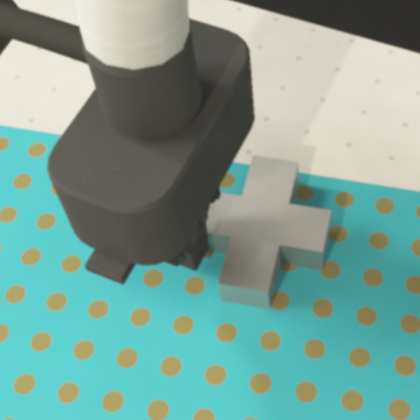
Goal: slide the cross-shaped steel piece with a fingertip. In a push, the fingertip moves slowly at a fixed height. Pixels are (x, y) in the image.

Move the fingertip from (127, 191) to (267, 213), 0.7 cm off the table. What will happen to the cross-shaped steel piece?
It slides, and turns clockwise by about 20° (seen from above).
